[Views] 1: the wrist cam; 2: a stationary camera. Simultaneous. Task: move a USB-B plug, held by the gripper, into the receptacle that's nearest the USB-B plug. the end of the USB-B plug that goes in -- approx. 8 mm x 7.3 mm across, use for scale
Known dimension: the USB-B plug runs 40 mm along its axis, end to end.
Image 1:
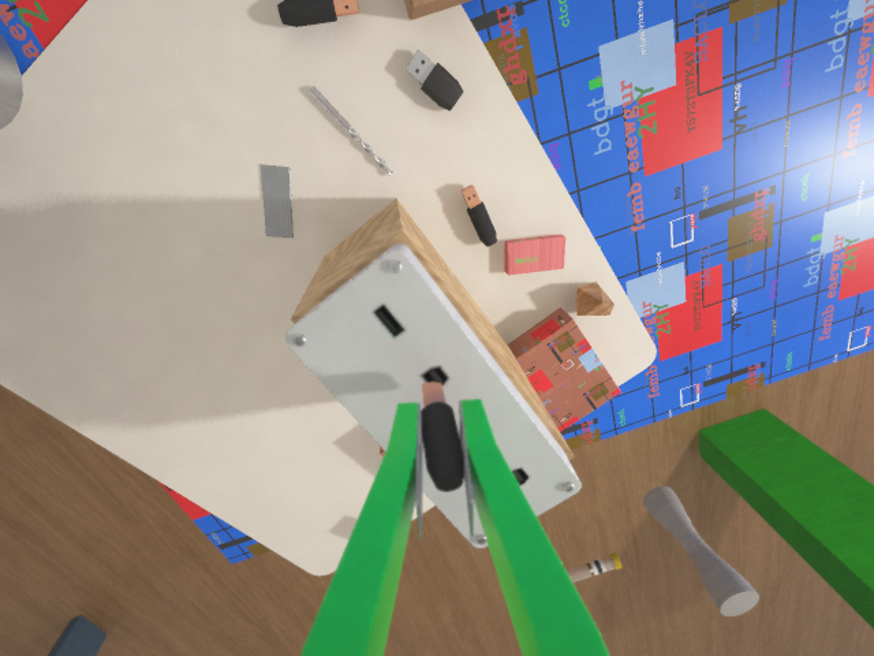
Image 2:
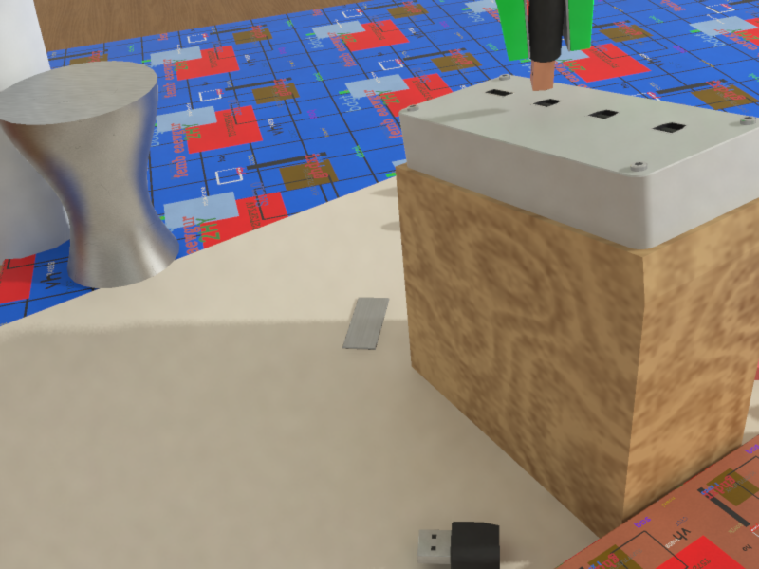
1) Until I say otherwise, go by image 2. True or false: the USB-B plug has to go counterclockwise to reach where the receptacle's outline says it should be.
True.
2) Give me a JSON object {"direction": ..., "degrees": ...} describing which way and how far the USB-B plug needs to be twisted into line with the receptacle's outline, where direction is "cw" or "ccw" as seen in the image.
{"direction": "ccw", "degrees": 34}
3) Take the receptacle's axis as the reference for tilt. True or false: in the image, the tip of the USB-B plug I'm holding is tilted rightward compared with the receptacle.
False
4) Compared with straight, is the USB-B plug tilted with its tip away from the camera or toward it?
It's tilted with its tip away from the camera.
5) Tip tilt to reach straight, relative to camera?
16° toward the camera.
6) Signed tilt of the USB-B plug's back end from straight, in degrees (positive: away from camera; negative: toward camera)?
-16°
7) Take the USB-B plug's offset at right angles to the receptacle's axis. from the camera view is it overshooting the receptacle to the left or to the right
to the left
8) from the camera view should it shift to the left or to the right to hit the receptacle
to the right
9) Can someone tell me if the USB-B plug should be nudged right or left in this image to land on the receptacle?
It should be nudged right.
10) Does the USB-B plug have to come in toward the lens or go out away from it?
out
